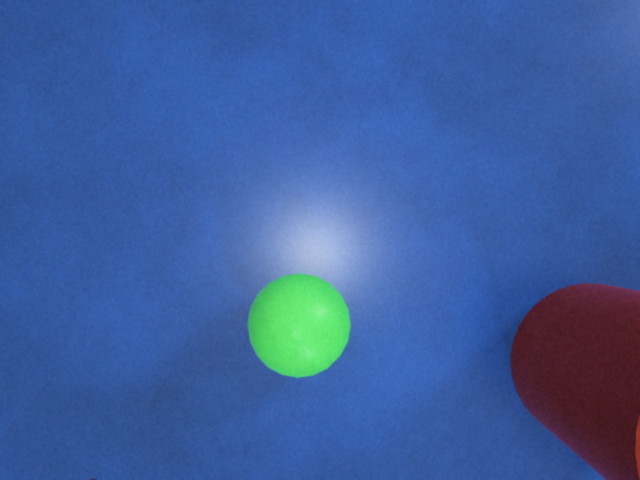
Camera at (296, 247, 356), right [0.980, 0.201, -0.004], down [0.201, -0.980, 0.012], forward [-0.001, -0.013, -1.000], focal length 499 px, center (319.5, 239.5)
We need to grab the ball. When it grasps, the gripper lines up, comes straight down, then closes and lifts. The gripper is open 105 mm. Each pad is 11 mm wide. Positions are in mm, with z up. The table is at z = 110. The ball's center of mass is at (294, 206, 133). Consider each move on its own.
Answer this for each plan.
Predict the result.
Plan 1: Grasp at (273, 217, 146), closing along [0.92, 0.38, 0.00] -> A finger catches its edge, and pushes it aside.
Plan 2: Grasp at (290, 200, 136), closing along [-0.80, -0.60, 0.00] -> It's held firmly, and lifts cleanly.
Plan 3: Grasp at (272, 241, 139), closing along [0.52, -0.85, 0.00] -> A finger hits the ball on the way in.
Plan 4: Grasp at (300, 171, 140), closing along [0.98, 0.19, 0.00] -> The fingers miss it, and close on air.
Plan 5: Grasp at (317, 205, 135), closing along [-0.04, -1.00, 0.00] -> It slips out as the fingers close.
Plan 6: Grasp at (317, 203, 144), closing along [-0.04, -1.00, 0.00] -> A finger catches its edge, and pushes it aside.
